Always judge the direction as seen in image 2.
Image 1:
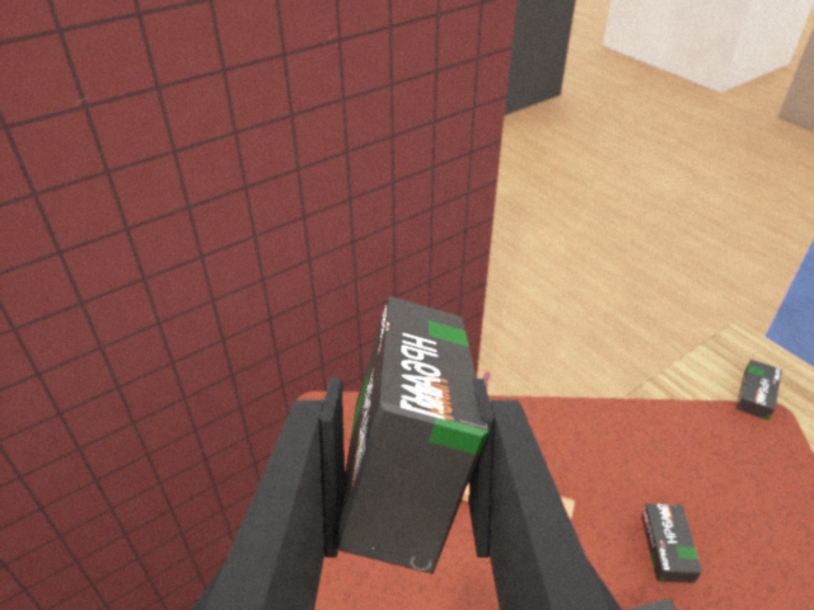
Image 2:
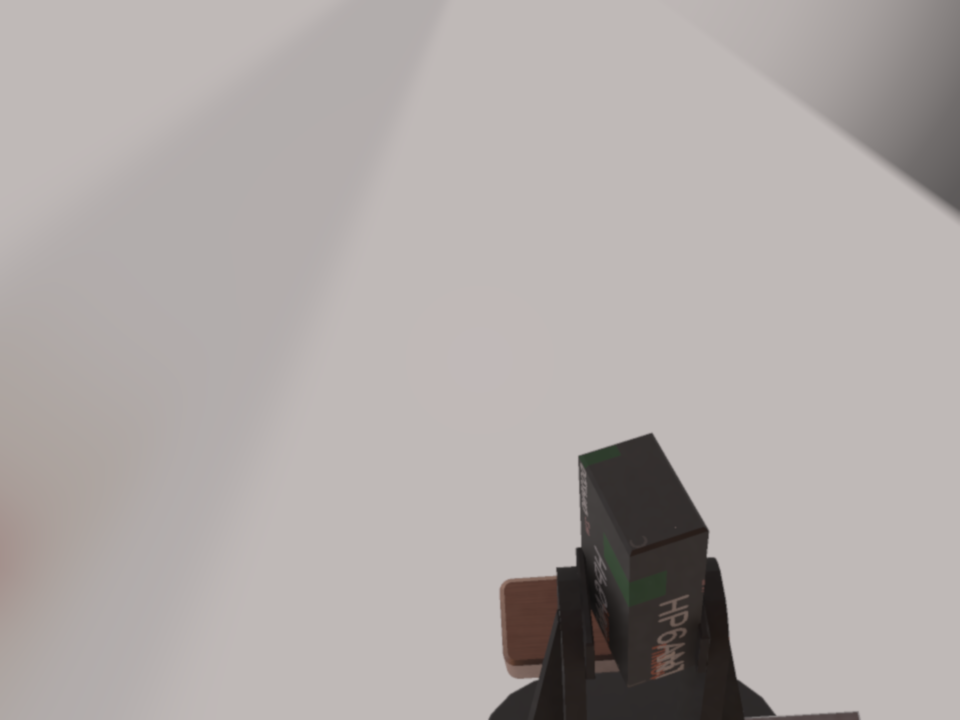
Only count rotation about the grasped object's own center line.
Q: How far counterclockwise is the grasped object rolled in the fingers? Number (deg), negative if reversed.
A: +17
